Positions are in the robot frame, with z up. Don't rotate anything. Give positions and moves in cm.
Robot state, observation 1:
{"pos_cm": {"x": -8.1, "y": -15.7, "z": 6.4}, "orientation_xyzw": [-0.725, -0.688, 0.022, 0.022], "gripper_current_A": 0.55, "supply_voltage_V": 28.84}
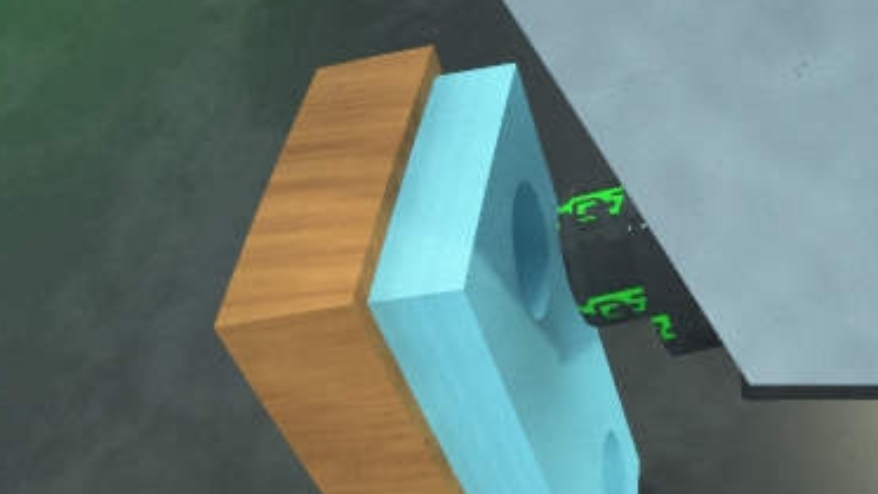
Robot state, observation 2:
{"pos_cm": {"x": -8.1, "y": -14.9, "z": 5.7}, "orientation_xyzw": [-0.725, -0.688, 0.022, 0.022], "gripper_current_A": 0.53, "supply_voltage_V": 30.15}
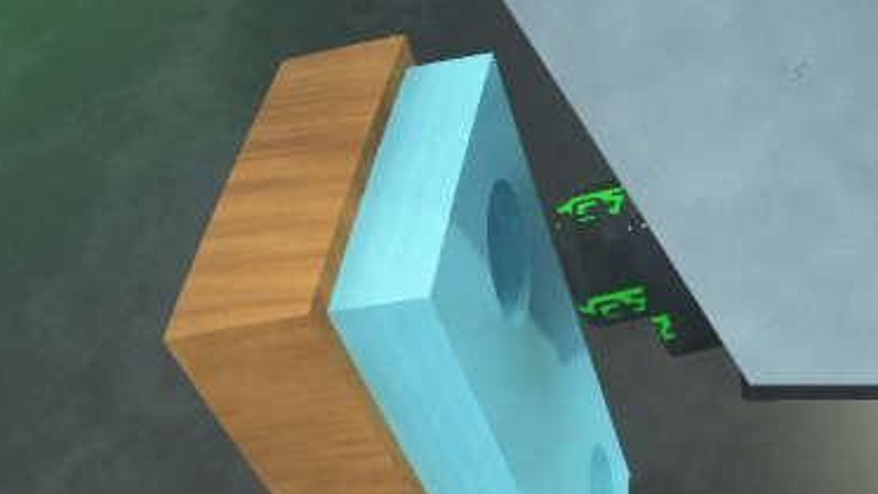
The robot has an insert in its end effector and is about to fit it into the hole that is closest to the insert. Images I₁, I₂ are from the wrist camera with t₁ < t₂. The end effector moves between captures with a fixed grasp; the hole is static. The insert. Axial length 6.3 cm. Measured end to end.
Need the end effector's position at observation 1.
{"x": -8.1, "y": -15.7, "z": 6.4}
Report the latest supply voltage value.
30.15 V
